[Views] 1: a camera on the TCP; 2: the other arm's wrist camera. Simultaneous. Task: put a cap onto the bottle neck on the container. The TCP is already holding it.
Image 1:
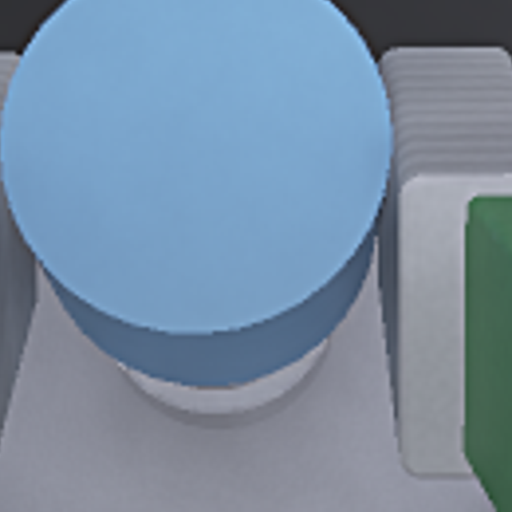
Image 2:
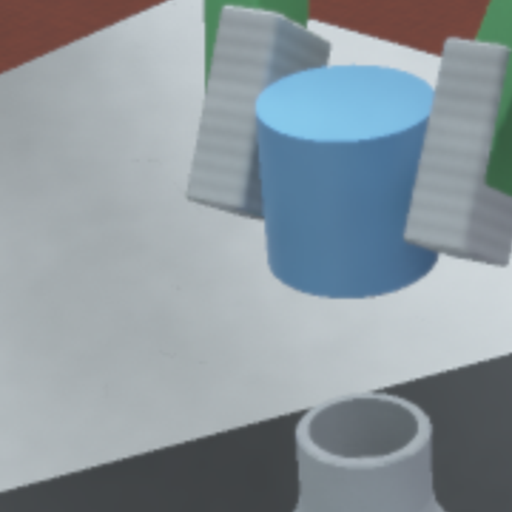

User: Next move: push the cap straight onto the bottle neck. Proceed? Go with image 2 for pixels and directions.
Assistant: Yes. It's lined up and straight, so push it straight on.
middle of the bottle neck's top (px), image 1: [216, 290]
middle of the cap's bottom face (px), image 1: [208, 217]
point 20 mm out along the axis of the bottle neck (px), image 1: [209, 249]
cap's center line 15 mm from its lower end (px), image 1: [201, 174]
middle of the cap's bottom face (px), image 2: [353, 256]
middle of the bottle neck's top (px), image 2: [363, 427]
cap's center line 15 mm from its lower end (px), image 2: [349, 169]
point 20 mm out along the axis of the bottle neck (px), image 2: [358, 324]
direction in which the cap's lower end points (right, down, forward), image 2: [0.05, 0.77, 0.63]
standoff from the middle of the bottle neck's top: 32.3 mm
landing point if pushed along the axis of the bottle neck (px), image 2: [360, 427]
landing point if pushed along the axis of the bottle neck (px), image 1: [220, 288]
